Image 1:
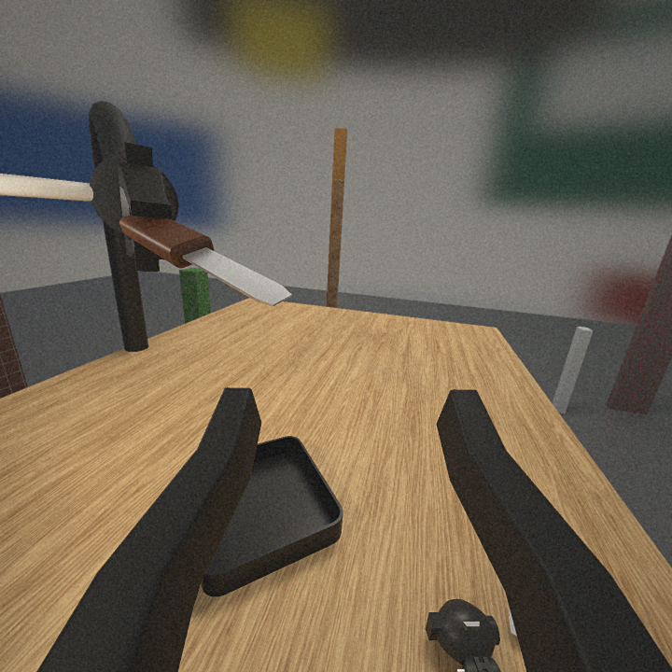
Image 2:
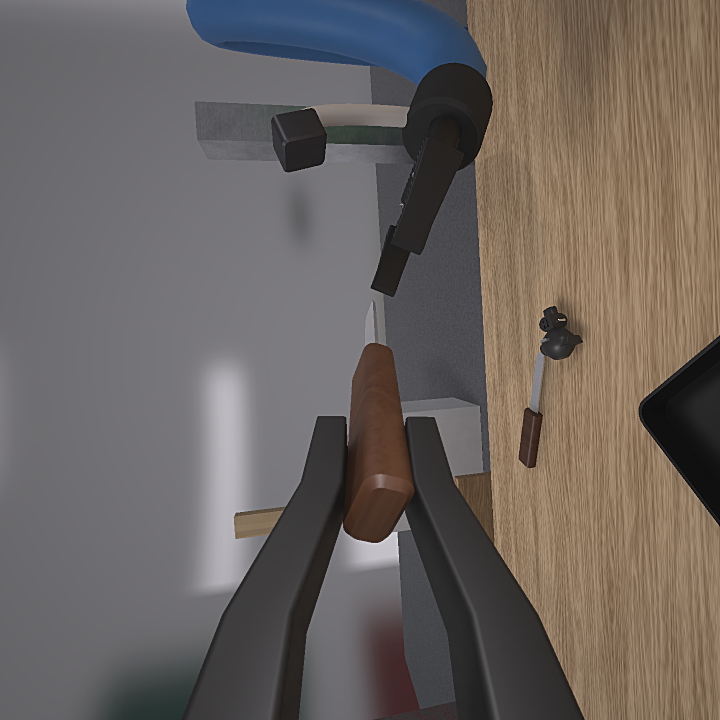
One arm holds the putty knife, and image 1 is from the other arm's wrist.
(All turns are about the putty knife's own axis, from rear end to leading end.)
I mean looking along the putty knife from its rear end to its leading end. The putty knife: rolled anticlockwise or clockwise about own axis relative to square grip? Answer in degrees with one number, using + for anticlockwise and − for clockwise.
-18
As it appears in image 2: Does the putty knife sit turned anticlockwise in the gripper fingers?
No
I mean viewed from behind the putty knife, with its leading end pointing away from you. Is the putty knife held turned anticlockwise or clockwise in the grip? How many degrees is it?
Clockwise, 18°
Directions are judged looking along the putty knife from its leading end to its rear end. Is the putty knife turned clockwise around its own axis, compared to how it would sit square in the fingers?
No
